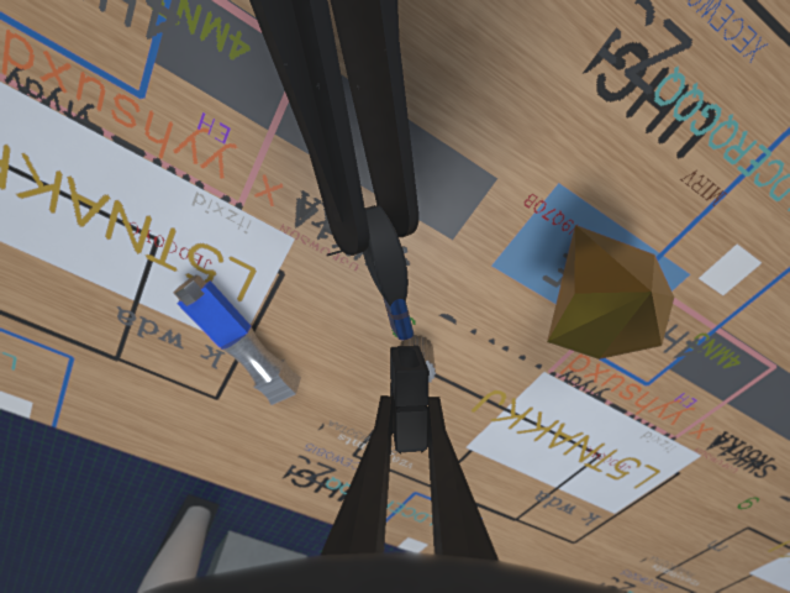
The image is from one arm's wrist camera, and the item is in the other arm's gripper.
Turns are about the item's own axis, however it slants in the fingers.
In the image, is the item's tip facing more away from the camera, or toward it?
away
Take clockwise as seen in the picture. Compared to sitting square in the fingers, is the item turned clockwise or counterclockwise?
clockwise
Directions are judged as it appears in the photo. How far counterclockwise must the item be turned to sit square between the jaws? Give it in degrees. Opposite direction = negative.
23
